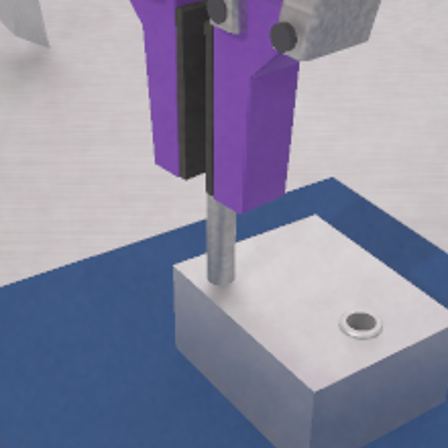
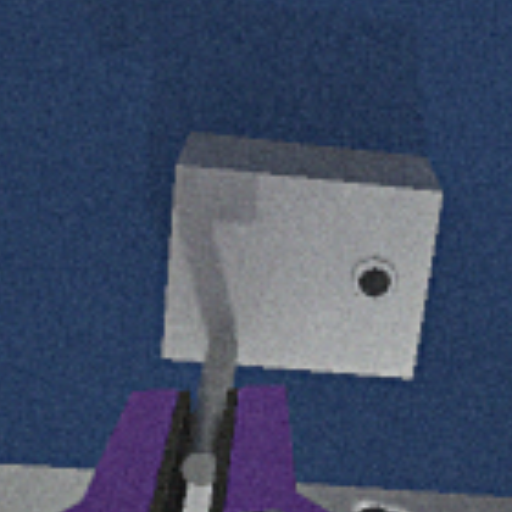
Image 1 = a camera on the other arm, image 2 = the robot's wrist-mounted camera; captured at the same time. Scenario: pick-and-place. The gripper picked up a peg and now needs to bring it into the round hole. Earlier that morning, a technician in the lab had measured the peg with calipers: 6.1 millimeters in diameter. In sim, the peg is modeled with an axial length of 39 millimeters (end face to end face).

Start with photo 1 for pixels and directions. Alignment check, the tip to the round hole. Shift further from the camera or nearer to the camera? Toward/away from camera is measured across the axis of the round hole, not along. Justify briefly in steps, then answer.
Photo 1: tip at [220, 277], round hole at [361, 321]
Photo 2: tip at [222, 346], round hole at [374, 282]
Let g be the gap along the axis, d the offset away from photo 1's camera, and s the offset to the right in photo 1
s ≈ -30.6 mm
In photo 1 it looks 5.7 mm out along the axis: 0.79 g + 0.61 d + 0.06 s = 5.7
In photo 2 it looks 6.5 mm out along the axis: 0.42 g - 0.76 d - 0.49 s = 6.5
Solving: g = 0.6 mm, d = 11.5 mm
So: Nearer
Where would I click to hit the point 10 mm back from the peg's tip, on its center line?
[221, 239]
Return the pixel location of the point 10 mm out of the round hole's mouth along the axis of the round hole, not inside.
[366, 283]
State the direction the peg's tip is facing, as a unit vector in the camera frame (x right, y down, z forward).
[-0.08, 0.79, 0.61]
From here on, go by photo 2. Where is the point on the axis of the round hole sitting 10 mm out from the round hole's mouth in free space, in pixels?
[378, 305]
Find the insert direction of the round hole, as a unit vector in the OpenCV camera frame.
[-0.07, -0.30, 0.95]
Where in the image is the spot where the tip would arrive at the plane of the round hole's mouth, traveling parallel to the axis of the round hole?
[223, 344]
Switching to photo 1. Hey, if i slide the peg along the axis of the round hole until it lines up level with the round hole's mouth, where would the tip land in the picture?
[220, 280]
